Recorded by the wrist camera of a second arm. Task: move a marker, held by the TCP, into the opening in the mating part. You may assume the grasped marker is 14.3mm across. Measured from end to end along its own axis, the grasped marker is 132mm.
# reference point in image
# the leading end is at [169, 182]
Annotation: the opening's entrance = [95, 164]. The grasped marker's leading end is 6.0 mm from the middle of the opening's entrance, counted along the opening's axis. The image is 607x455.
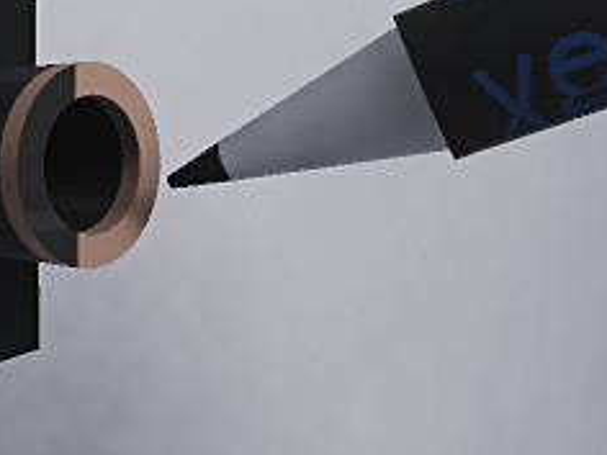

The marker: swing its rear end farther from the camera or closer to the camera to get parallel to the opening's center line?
Closer
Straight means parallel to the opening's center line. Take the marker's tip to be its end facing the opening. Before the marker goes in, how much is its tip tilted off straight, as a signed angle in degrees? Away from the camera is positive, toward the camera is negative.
-18°
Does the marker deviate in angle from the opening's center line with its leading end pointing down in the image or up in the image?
Down
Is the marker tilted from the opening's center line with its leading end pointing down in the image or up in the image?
Down
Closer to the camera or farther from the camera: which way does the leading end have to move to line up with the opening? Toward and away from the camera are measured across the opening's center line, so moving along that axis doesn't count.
Closer
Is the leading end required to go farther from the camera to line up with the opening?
No
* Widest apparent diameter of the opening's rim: 140 px
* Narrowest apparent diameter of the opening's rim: 96 px
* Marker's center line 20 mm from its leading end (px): [358, 111]
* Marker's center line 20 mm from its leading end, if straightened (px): [351, 191]
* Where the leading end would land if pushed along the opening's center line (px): [125, 180]
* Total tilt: 28°
